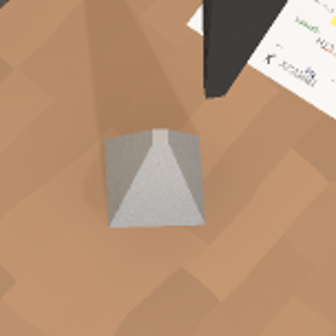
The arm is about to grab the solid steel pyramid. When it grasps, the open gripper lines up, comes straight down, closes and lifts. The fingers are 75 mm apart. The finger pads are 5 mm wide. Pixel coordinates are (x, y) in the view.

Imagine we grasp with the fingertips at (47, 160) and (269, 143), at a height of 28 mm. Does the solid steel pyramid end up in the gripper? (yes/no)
yes
